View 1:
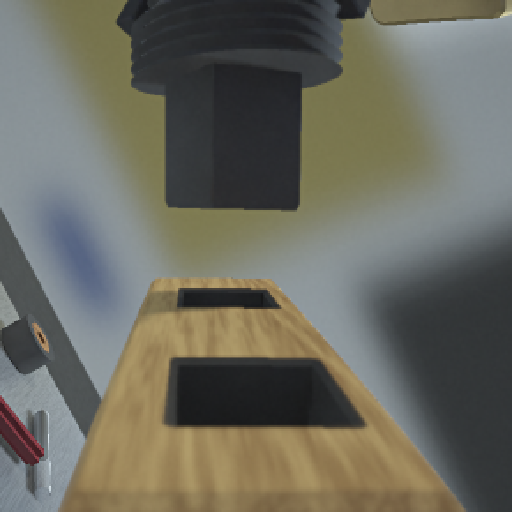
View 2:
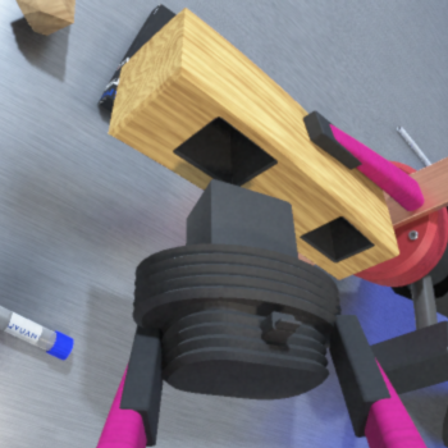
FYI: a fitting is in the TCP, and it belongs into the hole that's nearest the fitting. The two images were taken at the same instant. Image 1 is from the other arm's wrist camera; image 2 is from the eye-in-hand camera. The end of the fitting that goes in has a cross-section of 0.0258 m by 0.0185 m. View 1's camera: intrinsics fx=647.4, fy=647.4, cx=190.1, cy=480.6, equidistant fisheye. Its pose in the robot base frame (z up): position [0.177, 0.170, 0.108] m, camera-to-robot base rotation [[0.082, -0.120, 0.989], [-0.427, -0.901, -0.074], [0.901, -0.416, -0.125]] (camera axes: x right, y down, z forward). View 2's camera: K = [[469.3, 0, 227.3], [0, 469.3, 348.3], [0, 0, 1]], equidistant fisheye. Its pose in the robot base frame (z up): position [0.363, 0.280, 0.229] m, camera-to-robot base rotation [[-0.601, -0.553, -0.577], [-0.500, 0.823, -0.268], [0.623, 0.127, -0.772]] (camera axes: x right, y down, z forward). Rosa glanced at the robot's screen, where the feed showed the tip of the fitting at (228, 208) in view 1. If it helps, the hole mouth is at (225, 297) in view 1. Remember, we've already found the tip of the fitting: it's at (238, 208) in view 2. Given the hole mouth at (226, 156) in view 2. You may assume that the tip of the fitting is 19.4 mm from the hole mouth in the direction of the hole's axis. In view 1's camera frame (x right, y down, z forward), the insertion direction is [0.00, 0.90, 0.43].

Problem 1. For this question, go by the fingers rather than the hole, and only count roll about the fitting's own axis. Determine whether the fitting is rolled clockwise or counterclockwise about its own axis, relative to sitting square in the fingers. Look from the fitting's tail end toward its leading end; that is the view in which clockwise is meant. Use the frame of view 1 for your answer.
clockwise
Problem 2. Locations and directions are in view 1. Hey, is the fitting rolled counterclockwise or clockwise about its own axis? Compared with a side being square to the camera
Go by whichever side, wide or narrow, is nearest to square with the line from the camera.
counterclockwise
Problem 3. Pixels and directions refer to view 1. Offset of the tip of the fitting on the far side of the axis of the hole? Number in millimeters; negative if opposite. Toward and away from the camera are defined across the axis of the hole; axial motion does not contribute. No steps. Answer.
-4
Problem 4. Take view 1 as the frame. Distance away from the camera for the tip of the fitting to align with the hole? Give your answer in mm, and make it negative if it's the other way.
4
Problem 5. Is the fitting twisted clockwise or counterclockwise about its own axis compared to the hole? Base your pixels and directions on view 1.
counterclockwise
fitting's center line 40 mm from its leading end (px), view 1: (229, 21)
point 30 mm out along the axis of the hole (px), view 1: (227, 158)
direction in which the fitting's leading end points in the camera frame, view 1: [0.00, 0.91, 0.42]
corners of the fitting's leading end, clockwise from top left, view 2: (212, 178), (288, 201), (260, 233), (188, 215)
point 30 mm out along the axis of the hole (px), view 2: (229, 231)
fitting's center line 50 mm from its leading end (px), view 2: (246, 367)
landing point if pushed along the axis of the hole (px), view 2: (235, 162)
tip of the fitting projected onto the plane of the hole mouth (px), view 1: (227, 300)
